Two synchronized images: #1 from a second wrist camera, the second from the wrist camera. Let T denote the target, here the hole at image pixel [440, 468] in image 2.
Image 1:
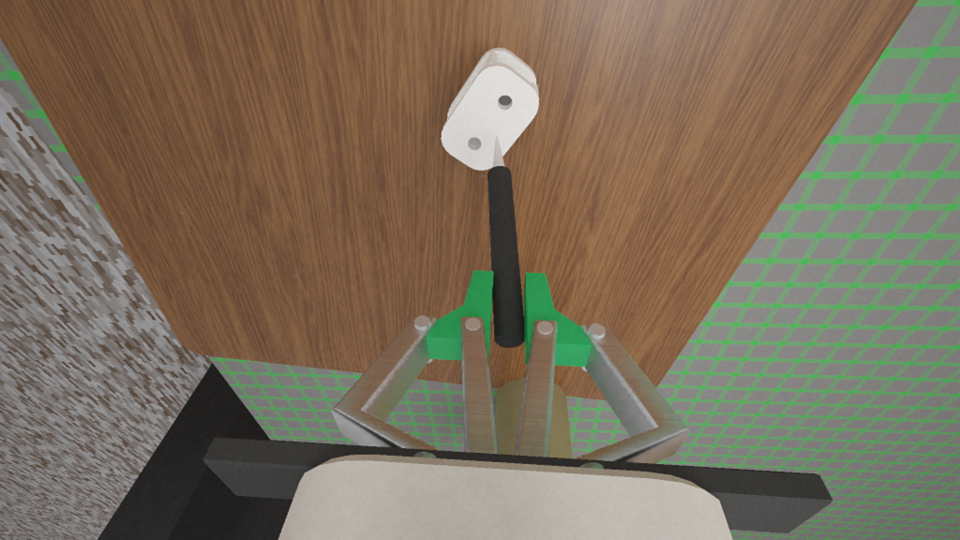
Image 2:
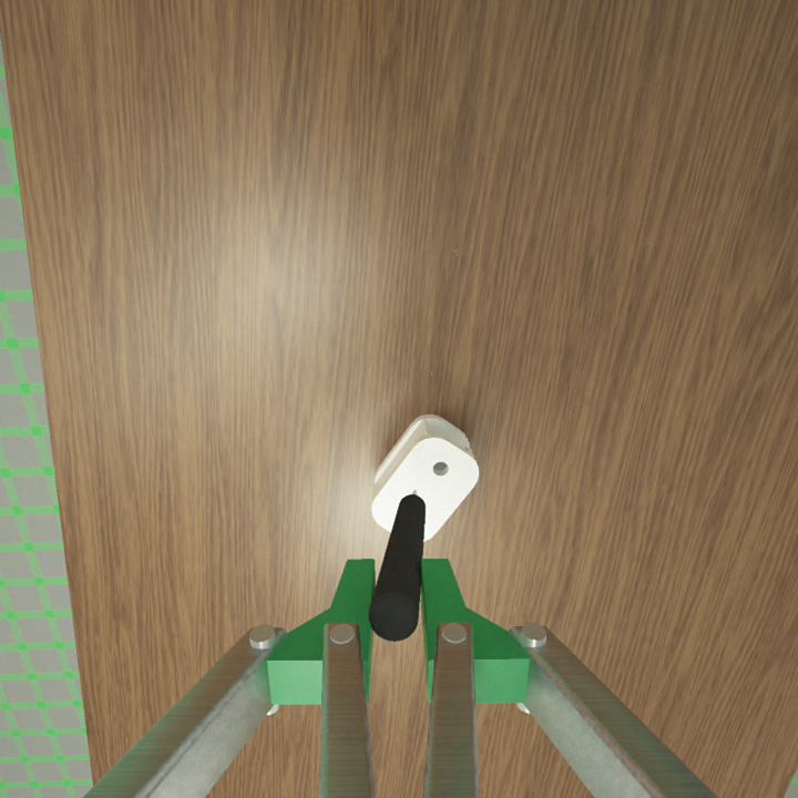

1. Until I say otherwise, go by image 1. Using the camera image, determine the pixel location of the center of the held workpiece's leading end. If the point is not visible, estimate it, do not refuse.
(496, 137)

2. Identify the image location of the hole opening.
(474, 143)

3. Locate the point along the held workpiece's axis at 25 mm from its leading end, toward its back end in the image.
(499, 174)

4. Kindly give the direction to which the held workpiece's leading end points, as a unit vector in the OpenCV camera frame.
[-0.02, -0.82, 0.57]

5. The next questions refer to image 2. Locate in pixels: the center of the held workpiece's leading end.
(415, 490)

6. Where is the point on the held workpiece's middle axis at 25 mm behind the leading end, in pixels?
(412, 507)

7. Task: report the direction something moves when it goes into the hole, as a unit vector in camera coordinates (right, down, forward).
[-0.01, -0.30, 0.95]

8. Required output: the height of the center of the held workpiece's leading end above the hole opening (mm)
6.6

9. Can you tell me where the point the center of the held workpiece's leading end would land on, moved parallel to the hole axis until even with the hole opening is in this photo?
(414, 483)

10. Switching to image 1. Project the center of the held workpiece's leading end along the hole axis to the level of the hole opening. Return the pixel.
(497, 131)

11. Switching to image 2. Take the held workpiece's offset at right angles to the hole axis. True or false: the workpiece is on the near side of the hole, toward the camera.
False

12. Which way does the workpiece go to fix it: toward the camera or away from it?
Toward the camera, 5.1 mm.

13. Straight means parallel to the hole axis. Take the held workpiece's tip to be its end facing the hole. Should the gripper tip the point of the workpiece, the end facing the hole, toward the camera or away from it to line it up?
Toward the camera

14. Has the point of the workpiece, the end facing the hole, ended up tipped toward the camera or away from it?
Away from it

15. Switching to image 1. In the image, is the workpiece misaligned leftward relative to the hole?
No

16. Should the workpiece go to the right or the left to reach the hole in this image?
The left

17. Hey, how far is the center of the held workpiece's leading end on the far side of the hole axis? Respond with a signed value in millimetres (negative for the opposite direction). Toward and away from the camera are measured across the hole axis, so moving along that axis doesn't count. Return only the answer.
-7.8

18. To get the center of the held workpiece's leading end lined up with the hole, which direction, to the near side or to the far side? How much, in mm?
7.8 mm to the far side
